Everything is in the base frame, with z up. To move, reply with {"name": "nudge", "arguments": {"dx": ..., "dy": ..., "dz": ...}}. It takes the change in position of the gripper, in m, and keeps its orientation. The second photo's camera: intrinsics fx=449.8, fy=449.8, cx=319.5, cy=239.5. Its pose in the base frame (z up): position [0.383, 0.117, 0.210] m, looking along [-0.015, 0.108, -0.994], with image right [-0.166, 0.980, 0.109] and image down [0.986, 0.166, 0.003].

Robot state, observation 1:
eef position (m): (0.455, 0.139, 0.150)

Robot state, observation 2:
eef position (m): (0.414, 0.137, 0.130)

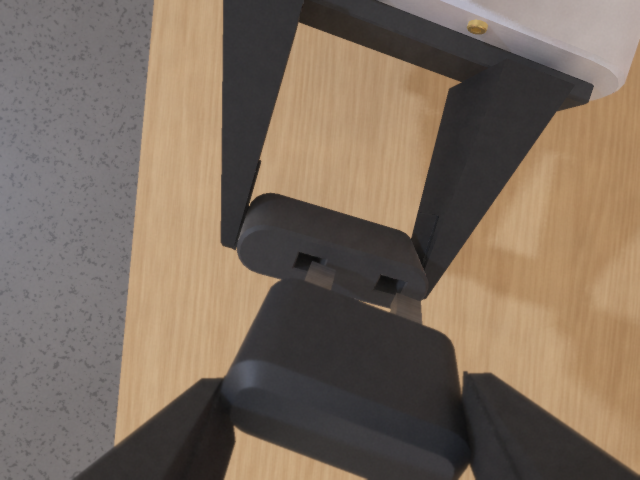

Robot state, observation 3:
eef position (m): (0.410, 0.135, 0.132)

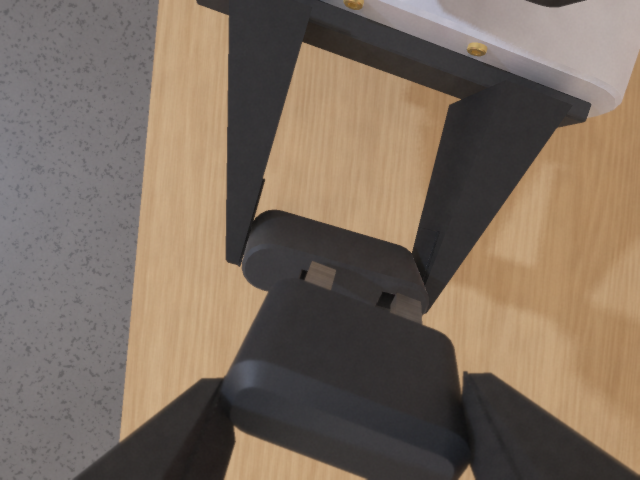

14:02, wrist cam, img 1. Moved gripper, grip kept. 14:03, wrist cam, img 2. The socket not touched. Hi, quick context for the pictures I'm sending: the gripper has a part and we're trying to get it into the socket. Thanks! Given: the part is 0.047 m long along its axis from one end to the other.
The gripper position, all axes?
(0.410, 0.135, 0.132)
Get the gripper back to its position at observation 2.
{"name": "nudge", "arguments": {"dx": 0.004, "dy": 0.002, "dz": -0.002}}
